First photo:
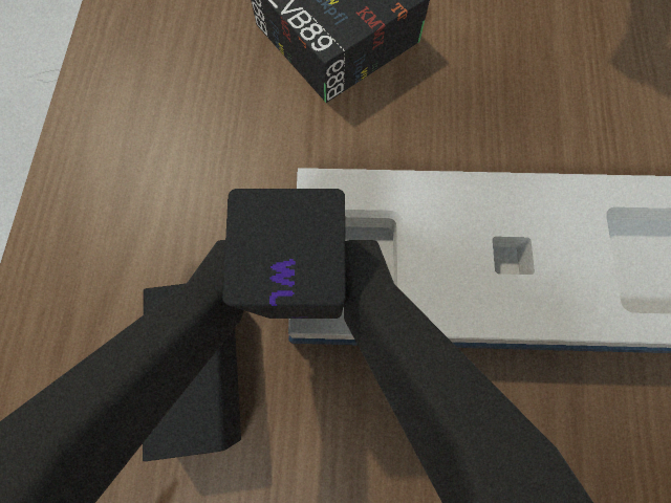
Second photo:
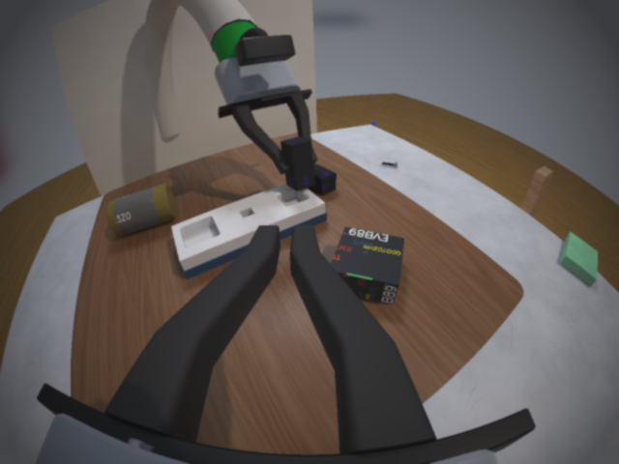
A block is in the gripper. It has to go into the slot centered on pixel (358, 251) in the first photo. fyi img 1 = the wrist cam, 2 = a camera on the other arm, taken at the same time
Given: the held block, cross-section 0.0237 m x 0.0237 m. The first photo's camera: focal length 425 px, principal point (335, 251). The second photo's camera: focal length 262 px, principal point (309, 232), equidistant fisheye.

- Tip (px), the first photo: (303, 280)
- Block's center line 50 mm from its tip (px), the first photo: (285, 245)
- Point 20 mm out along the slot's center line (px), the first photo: (362, 231)
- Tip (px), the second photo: (300, 184)
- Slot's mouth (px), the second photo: (291, 196)
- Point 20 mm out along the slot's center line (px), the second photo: (290, 179)
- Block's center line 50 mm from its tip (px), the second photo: (295, 140)
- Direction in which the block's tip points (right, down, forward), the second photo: [0.09, 0.81, 0.58]
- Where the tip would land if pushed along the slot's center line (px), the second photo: (300, 187)
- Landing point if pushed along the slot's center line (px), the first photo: (304, 282)
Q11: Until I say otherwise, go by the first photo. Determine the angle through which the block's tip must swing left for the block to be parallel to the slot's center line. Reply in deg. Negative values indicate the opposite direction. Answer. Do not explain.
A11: 0
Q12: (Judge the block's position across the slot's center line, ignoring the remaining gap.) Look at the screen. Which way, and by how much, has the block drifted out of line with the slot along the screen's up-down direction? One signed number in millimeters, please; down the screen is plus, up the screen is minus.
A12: +10 mm
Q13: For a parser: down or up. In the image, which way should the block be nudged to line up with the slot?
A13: up
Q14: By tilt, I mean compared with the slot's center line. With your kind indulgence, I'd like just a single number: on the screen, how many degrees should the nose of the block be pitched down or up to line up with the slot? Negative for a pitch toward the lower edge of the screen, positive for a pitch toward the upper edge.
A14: -5°
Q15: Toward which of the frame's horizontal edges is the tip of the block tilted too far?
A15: Toward the top edge
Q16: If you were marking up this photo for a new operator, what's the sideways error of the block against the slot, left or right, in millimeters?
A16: Left, 17 mm
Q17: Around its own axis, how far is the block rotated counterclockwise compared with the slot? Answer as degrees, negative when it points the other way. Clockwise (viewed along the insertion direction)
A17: 1
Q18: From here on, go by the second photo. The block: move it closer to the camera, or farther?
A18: Closer
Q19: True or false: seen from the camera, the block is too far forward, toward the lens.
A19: False
